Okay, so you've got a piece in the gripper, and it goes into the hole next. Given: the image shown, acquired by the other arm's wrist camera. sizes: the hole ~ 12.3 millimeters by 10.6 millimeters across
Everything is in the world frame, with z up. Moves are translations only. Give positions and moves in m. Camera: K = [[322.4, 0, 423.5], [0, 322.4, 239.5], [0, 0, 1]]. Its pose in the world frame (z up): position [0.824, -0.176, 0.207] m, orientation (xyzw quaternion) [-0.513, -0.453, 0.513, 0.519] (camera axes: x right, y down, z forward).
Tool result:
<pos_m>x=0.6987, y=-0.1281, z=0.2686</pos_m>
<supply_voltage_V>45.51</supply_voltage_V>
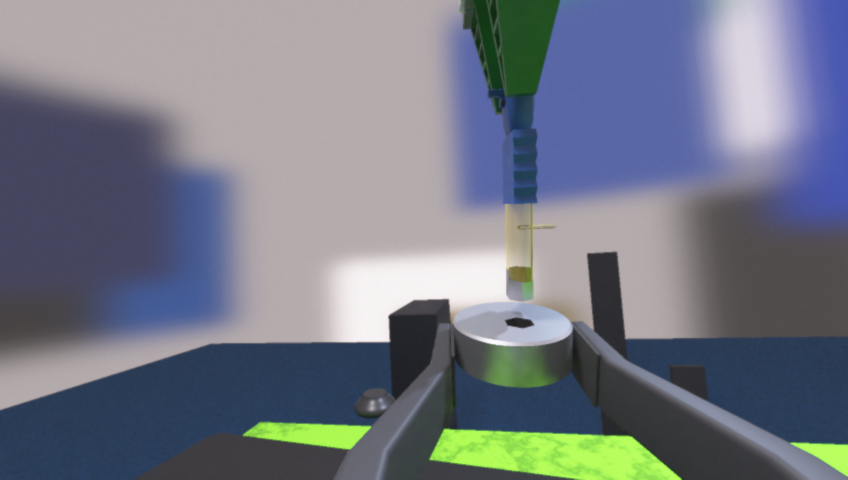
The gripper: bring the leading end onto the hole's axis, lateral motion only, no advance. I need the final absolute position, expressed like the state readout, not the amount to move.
x=0.7109, y=-0.1328, z=0.2664
